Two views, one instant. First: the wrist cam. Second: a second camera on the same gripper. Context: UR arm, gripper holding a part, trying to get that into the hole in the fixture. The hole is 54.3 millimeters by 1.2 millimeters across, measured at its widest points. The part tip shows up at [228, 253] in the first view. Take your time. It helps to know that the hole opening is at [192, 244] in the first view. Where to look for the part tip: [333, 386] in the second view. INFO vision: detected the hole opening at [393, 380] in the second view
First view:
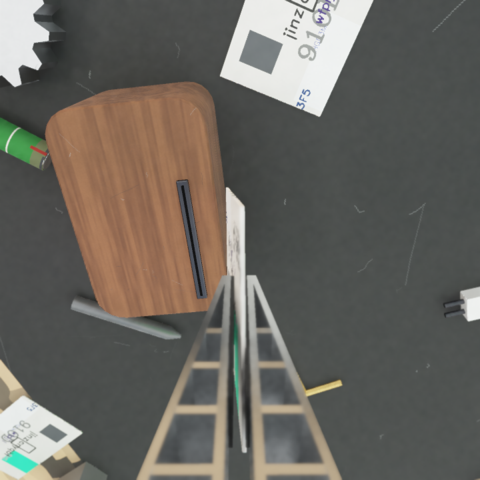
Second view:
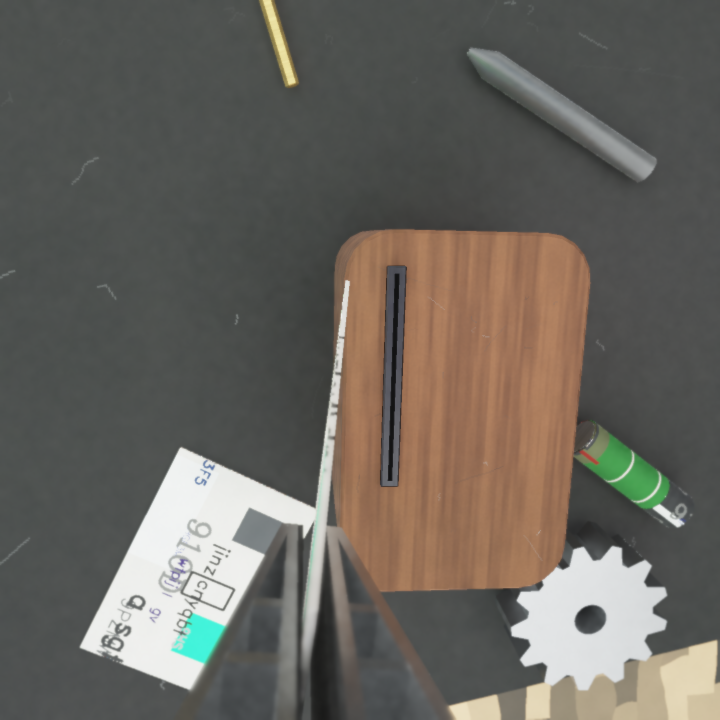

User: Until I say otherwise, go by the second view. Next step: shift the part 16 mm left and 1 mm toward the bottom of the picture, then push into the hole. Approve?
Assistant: No. That move goes the wrong way. Swing the part's rear end 5.8 deg right and 16.5 deg toward the top of the picture, pivoting on its tip. Twist it 5.9 deg counterclockwise, as seen from its rear end. Move the part 16 mm right and 1 mm toward the bottom of the picture. Then push it straight in.
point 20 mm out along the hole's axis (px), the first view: [187, 268]
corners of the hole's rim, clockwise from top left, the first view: [181, 188], [184, 187], [202, 293], [199, 294]
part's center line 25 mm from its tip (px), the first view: [230, 267]
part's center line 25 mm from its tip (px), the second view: [326, 449]
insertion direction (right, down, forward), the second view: [-0.08, -0.20, 0.98]
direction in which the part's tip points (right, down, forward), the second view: [0.02, -0.47, 0.88]
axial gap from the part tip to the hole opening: 9 mm
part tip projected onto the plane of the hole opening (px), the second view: [332, 377]
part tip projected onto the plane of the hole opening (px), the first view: [228, 242]
